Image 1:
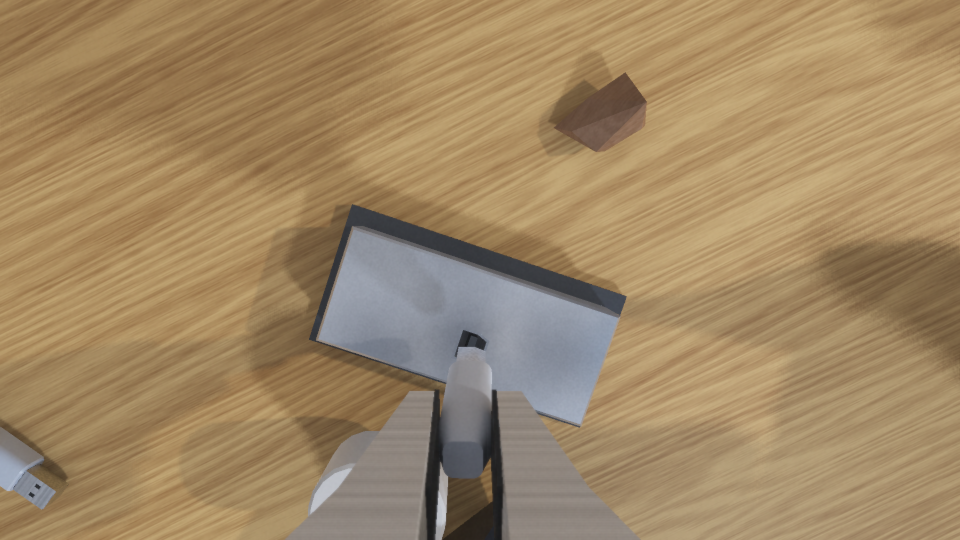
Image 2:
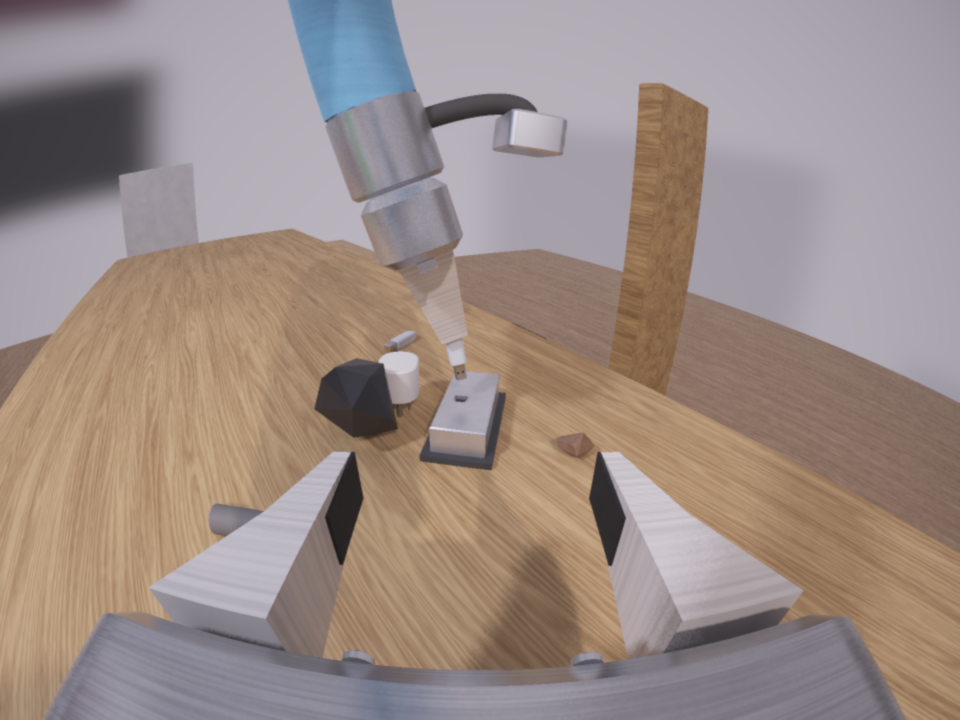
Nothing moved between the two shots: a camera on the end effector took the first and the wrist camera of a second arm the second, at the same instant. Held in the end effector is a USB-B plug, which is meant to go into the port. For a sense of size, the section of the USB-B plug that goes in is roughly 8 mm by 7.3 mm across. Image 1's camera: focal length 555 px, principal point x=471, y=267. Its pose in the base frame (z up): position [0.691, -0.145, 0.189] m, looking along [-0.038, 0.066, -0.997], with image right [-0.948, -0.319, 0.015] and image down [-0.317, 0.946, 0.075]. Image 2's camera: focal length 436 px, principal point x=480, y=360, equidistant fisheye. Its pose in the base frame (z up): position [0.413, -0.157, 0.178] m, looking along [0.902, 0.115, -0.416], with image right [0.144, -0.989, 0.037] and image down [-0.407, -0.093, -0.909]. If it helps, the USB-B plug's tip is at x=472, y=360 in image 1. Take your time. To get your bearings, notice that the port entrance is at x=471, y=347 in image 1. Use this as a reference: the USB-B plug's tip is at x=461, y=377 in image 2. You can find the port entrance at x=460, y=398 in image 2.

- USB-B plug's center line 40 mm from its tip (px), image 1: x=464, y=444
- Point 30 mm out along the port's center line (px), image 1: x=472, y=373
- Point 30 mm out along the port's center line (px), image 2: x=461, y=360
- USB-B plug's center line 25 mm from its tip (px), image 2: x=454, y=344
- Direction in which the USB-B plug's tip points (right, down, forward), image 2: [0.16, 0.91, 0.39]
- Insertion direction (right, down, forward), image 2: [-0.04, 0.91, 0.42]
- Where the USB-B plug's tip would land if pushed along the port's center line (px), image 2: x=460, y=399
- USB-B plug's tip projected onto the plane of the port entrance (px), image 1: x=471, y=346

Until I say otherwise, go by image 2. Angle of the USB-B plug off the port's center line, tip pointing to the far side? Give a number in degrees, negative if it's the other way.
-2

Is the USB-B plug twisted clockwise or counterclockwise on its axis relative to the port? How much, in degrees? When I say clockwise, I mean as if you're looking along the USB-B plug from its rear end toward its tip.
Counterclockwise, 19°

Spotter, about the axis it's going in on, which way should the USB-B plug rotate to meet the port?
Clockwise

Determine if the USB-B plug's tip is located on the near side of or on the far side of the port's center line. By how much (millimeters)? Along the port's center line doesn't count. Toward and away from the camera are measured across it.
0.0 mm

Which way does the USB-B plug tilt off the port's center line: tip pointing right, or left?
Right

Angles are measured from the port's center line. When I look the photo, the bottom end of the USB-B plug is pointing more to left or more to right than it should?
right

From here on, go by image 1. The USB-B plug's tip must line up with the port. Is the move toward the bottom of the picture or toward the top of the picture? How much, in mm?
Down, 0.1 mm
